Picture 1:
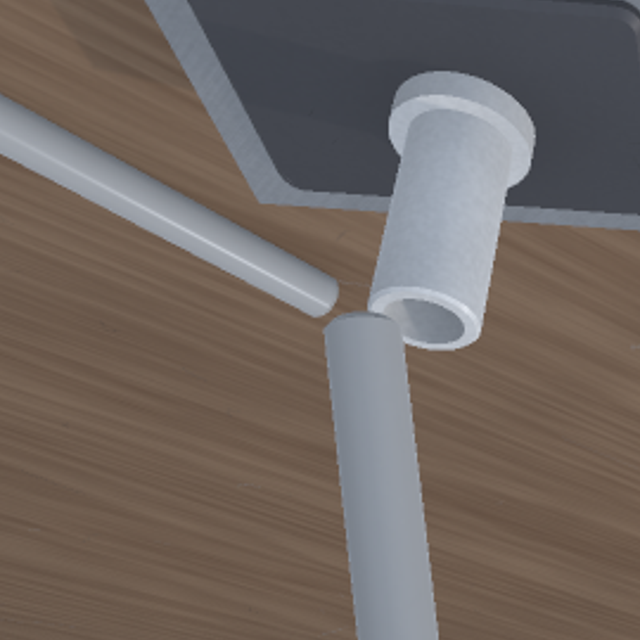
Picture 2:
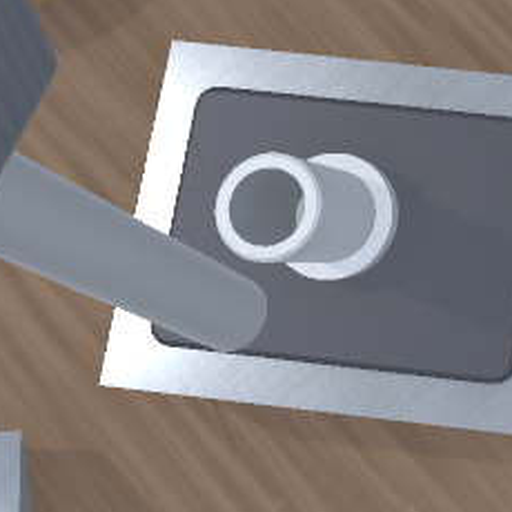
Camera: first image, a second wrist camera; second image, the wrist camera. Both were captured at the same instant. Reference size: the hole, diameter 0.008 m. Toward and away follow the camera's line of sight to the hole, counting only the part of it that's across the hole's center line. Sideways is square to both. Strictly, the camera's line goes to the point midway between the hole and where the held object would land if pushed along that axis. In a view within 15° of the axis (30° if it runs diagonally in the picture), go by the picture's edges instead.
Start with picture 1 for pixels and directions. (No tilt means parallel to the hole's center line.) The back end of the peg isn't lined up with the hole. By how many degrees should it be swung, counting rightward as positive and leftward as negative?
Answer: -17°
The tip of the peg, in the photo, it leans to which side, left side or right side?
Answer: left
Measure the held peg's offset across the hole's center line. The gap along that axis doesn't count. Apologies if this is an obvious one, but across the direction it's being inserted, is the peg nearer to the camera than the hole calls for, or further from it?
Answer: nearer
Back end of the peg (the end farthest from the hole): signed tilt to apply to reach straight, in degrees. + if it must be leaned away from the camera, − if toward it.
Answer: -9°
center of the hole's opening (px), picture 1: (424, 322)
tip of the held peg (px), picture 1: (362, 321)
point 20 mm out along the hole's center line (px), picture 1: (388, 493)
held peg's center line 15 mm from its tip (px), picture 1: (379, 475)
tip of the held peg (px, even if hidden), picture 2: (238, 317)
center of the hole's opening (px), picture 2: (266, 206)
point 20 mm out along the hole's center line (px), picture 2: (191, 196)
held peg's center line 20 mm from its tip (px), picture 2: (117, 258)
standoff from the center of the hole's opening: 7.5 mm
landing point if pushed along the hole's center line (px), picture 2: (264, 314)
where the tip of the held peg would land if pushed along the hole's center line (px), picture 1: (377, 257)
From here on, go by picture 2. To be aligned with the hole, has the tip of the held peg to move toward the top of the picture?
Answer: yes
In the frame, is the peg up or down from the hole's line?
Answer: It's down from the line in the frame.
